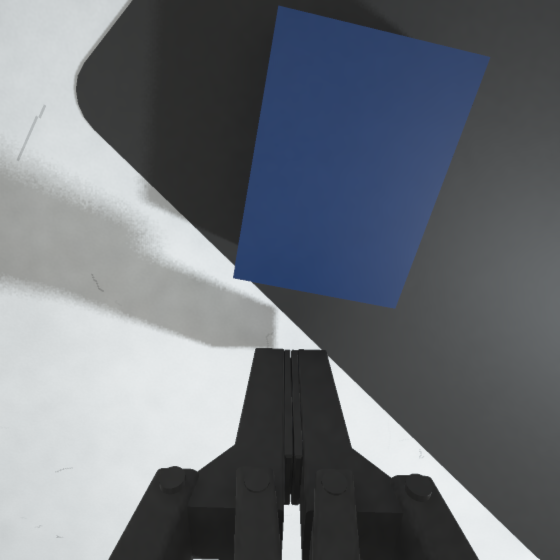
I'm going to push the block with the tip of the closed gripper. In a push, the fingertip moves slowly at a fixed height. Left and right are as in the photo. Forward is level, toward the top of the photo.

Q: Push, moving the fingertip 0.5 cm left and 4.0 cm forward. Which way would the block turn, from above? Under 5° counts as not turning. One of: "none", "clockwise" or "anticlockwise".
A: clockwise

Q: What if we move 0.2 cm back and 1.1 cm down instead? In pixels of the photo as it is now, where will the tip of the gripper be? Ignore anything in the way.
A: (289, 354)
